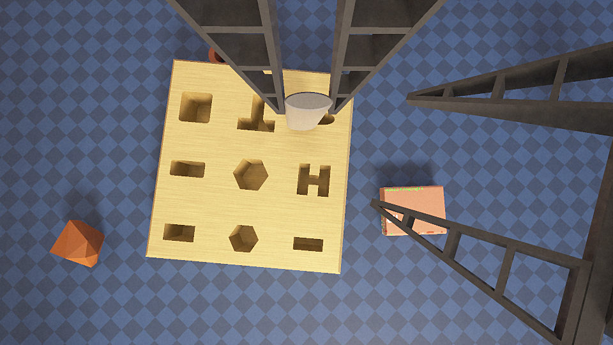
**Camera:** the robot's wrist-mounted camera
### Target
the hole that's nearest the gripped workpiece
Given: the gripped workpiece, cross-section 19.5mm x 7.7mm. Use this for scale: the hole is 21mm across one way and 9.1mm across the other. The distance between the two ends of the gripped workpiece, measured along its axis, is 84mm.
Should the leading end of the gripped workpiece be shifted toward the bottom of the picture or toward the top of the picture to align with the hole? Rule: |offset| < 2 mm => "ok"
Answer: Up
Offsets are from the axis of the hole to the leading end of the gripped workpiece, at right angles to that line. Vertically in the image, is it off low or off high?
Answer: Low
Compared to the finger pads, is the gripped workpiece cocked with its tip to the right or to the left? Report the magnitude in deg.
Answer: Left, 3 degrees
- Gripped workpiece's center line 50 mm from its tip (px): [304, 113]
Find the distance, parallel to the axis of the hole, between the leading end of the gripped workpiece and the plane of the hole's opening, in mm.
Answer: Can't tell exactly at this size: roughly 0 to 7 mm. A closer look would settle it.
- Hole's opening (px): [319, 118]
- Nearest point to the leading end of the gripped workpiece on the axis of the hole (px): [319, 117]
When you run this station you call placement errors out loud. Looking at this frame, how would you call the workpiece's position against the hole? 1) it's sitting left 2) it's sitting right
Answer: 1
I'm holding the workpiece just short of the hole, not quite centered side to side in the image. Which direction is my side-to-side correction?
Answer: Rightward.
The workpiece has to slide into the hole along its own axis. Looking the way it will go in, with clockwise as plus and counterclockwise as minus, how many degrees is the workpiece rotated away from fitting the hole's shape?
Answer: -5°
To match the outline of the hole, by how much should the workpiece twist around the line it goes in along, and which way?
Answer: Clockwise, 5°.
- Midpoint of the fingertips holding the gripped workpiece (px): [306, 109]
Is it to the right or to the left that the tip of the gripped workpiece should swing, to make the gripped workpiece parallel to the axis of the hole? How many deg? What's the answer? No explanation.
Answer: Right, 3 degrees
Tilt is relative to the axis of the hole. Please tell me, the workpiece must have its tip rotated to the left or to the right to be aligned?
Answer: To the right.
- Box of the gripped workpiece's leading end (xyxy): [288, 120, 314, 129]
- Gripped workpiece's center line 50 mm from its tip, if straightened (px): [299, 100]
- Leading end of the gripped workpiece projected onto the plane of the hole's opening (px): [301, 126]
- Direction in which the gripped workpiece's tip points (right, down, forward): [-0.07, -0.02, 1.00]
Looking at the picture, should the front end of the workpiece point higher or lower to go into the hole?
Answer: lower
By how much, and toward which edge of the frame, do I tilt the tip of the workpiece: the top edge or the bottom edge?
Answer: 8° toward the bottom edge
